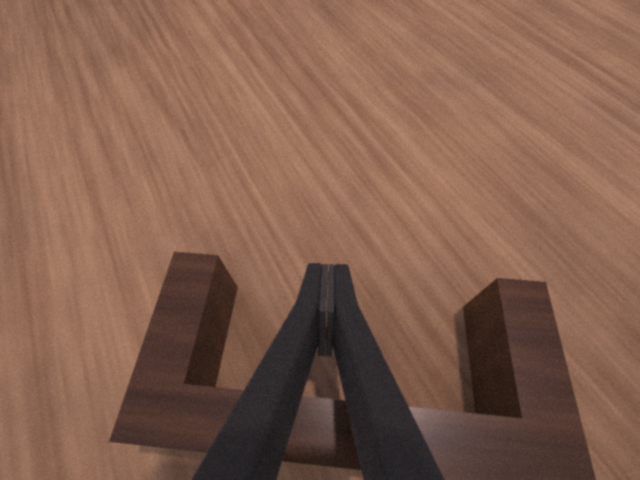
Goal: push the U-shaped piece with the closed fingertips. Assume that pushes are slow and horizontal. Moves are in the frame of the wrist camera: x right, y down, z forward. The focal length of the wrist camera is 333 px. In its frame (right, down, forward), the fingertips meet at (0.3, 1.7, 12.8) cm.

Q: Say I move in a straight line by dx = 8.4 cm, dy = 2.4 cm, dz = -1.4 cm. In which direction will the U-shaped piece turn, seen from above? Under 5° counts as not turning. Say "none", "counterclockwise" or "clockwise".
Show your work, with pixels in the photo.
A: The push goes from (327, 284) to (572, 361).
In the photo, it goes mostly right.
The center of mass is at (345, 392).
The push's line passes above the center of mass.
Pushing right, above the center of mass, turns it clockwise.
Answer: clockwise
